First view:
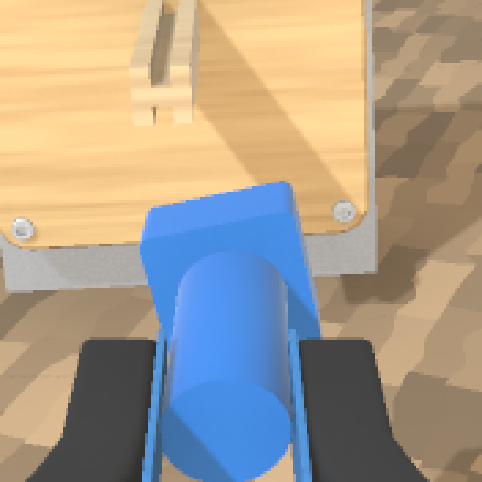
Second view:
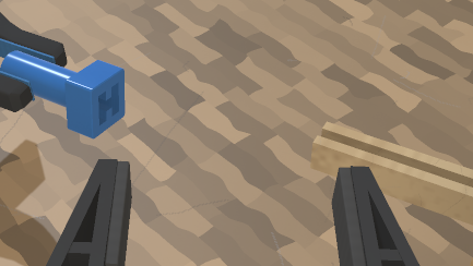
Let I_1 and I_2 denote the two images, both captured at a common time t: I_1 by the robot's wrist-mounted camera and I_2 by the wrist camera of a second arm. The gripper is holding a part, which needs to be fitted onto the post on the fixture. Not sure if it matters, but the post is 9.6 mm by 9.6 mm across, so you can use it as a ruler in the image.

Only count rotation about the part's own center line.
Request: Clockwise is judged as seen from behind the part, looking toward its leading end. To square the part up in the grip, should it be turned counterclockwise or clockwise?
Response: clockwise
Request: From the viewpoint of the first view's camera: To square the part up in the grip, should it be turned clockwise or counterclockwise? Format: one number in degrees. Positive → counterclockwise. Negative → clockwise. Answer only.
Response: -13.1
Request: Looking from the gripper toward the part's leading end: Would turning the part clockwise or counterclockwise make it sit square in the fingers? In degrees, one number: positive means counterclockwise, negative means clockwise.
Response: -13.1
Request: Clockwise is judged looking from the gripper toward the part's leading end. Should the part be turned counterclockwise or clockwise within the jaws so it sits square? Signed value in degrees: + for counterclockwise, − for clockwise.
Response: -13.1
